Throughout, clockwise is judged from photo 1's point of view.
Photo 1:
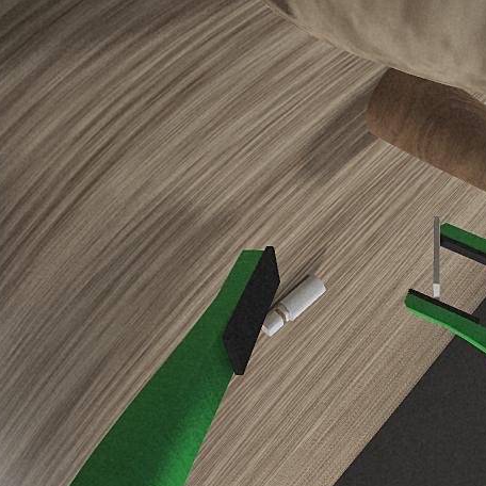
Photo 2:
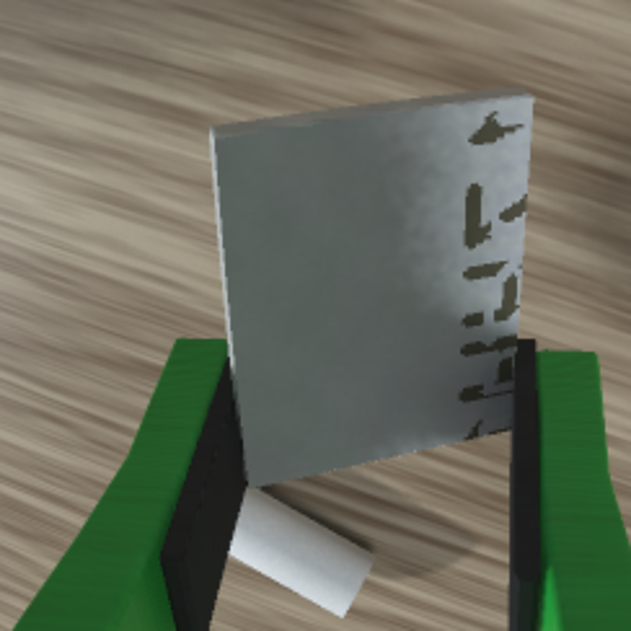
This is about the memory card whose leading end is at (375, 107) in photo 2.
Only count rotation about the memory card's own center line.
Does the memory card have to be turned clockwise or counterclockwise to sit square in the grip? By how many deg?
Clockwise, 24 degrees
